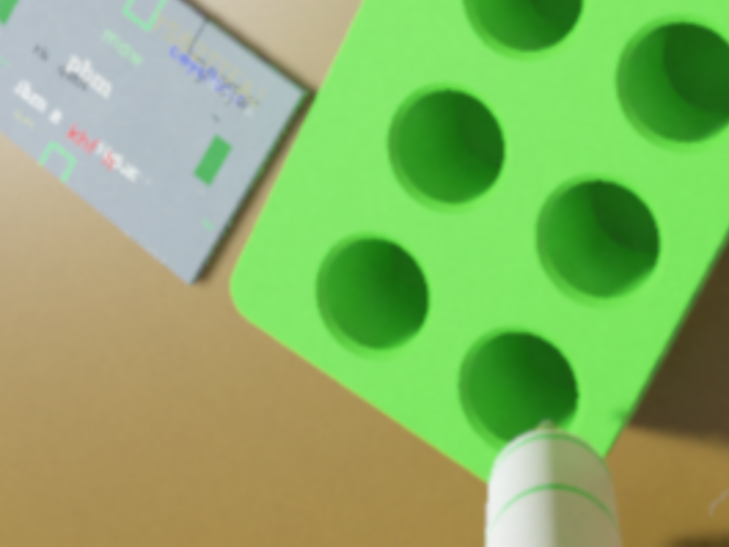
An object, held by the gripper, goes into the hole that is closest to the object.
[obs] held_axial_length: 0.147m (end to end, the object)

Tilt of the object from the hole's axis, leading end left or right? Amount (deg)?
Left, 18°
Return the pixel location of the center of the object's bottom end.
(547, 426)
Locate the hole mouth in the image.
(520, 392)
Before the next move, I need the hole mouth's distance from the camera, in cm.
24.7 cm
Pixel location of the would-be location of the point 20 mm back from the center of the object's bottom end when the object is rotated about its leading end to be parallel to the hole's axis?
(507, 478)
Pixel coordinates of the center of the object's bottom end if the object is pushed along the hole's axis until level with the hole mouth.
(563, 405)
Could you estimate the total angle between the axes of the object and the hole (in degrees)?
18°
